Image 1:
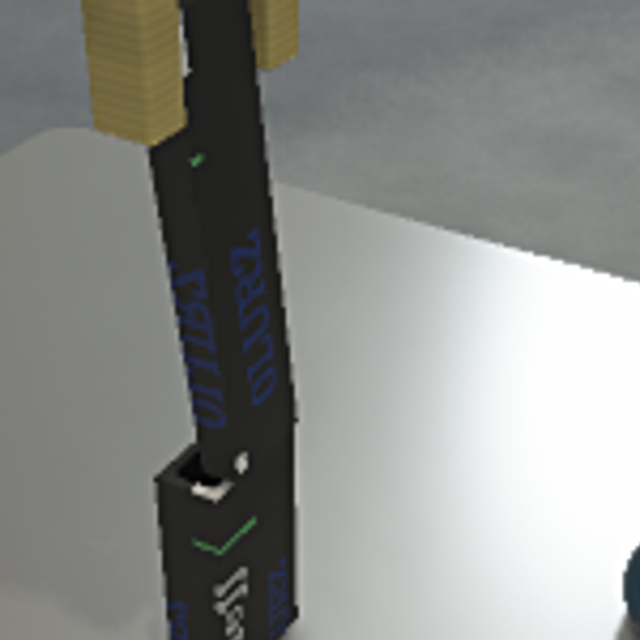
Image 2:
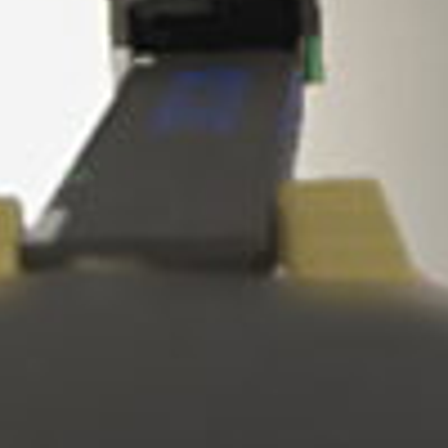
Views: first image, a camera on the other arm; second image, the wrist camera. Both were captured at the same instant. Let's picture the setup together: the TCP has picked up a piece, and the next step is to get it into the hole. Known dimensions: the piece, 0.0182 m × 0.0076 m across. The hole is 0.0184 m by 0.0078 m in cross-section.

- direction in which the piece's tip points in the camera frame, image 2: [0.11, -0.21, 0.97]
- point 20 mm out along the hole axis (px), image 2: (220, 72)
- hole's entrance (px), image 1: (225, 452)
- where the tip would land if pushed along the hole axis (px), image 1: (252, 461)
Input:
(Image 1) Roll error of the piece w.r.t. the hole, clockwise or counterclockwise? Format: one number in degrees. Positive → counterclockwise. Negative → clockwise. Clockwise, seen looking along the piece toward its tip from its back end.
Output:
-1
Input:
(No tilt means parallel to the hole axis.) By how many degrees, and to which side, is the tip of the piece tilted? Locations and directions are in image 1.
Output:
5° to the right
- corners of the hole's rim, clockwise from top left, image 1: (173, 474), (236, 418), (275, 432), (213, 488)
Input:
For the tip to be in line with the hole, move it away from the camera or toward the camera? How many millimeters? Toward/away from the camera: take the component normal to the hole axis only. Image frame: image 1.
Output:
2.9 mm away
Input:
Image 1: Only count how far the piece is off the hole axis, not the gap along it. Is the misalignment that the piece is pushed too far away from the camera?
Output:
No
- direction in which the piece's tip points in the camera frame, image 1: [0.07, 0.70, 0.71]
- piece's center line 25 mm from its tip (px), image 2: (200, 135)
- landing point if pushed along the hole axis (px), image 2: (218, 82)
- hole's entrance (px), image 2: (214, 34)
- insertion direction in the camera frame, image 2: [0.01, -0.23, 0.97]
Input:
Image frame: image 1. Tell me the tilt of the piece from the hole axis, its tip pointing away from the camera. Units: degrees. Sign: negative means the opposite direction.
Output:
+4
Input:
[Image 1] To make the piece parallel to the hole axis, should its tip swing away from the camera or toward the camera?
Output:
toward
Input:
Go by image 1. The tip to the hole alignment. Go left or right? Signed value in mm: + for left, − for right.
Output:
+4.3
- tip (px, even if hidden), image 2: (218, 86)
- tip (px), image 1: (251, 450)
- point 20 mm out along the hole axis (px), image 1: (219, 348)
